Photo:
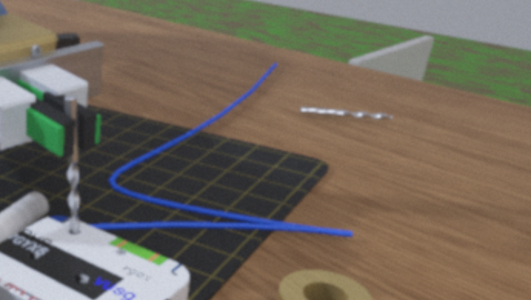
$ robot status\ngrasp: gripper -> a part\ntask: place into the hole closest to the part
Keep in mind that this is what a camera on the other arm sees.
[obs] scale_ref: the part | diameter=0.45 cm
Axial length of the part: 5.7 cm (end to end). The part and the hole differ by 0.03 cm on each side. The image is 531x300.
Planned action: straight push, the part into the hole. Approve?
Yes. It's lined up and straight, so push it straight in.
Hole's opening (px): (74,231)
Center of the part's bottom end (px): (74,231)
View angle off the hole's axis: 59.1°

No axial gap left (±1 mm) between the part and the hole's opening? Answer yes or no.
Yes
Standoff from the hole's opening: 0.2 mm
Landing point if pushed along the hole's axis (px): (74,231)
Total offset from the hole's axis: 0.1 mm
